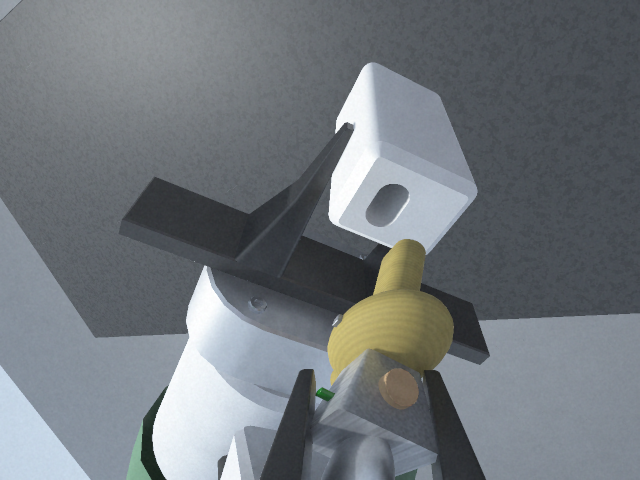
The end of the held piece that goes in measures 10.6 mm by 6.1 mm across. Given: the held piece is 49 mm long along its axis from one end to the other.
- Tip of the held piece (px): [403, 256]
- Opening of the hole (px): [387, 206]
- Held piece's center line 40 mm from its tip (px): [357, 474]
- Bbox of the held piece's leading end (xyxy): [383, 238, 425, 272]
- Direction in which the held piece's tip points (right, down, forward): [0.28, -0.68, 0.68]
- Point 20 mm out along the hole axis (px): [393, 272]
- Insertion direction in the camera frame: [0.06, -0.63, 0.78]
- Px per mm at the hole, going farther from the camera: 3.9
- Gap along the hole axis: 1.2 cm
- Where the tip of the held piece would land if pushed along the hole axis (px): [398, 220]
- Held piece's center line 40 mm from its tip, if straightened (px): [432, 475]
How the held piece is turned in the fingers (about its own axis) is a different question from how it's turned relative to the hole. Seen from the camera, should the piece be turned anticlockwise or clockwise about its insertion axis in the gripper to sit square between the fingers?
Anticlockwise
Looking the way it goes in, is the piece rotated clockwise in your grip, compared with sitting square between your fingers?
Yes
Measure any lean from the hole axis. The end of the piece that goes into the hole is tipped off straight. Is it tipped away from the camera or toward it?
toward
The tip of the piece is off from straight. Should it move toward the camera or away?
away
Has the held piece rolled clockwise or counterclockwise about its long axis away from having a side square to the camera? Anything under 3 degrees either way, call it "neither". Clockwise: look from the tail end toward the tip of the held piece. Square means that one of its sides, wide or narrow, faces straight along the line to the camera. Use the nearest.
Clockwise
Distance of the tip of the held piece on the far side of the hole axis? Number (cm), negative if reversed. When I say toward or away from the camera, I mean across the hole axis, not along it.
0.4
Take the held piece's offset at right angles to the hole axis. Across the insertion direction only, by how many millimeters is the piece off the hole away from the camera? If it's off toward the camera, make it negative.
+4 mm
